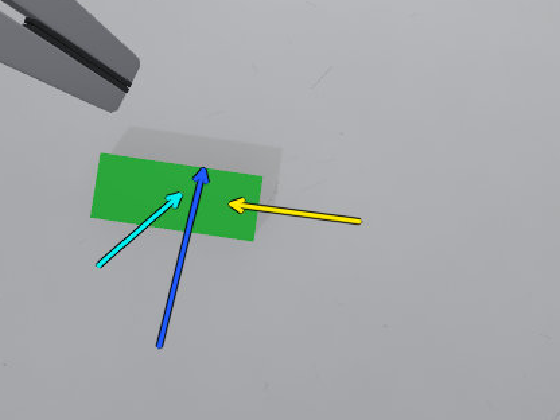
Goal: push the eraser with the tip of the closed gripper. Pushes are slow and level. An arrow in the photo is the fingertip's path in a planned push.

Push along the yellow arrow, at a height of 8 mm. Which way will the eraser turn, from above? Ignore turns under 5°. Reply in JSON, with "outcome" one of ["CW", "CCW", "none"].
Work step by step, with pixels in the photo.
The push goes from (359, 221) to (231, 204).
In the photo, it goes mostly left.
The center of mass is at (178, 197).
The push's line passes through the center of mass.
Pushing left, through the center of mass, slides it with almost no turn.
Answer: {"outcome": "none"}
